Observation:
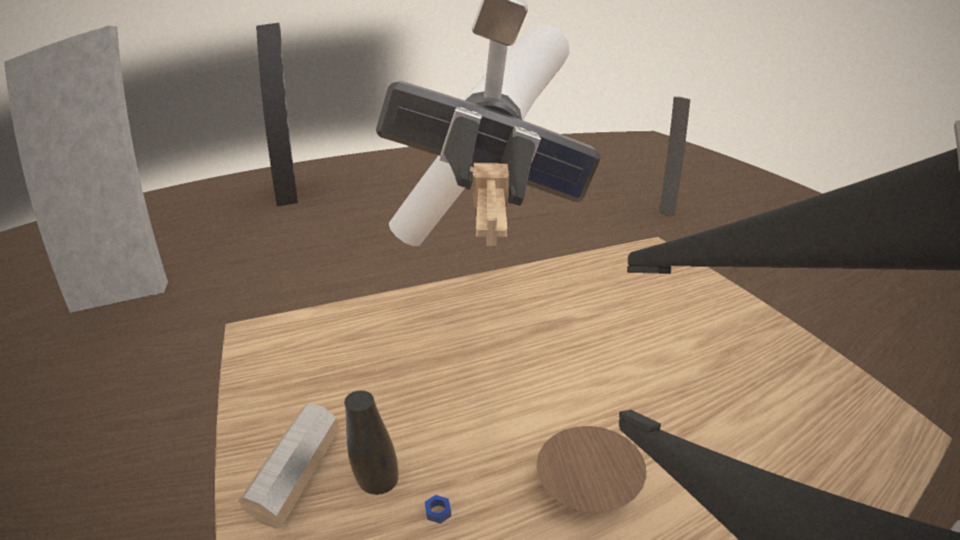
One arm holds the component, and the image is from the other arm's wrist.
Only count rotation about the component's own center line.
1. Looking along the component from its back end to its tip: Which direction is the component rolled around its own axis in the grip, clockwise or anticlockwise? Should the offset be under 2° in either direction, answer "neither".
Clockwise

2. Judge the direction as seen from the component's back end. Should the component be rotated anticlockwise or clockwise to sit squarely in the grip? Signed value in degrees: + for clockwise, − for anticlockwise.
-18.8

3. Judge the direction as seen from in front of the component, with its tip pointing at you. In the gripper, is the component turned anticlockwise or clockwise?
Anticlockwise
